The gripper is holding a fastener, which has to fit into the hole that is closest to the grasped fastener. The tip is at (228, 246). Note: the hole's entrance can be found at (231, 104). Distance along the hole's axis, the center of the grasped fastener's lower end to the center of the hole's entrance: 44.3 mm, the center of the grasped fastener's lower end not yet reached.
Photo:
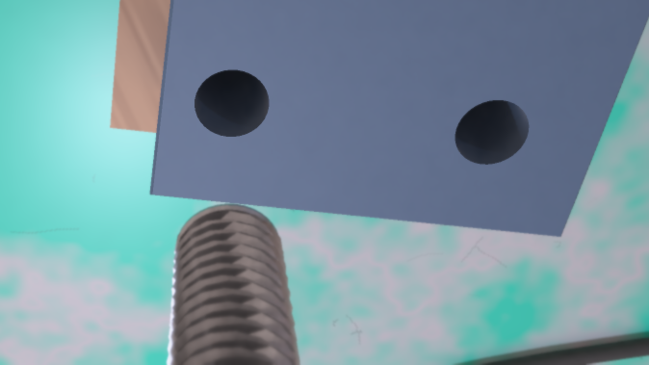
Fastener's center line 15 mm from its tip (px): (232, 342)
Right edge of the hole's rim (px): (269, 101)
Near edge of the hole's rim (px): (229, 69)
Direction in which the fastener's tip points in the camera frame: [-0.01, -0.43, 0.90]
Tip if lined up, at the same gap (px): (244, 276)
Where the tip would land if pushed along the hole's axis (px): (220, 80)
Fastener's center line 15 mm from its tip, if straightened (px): (232, 343)

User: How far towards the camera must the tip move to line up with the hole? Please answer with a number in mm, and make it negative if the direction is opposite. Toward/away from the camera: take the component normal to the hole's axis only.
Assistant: -4

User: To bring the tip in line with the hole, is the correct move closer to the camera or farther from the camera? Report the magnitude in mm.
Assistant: Farther, 4 mm

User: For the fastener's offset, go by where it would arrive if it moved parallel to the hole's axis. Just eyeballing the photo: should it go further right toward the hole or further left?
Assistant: It should go further right.

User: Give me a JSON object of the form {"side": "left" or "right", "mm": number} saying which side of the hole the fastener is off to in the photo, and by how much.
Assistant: {"side": "left", "mm": 2}

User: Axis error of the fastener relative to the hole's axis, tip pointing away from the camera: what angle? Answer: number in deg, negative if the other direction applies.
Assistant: 1
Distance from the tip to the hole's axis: 5 mm
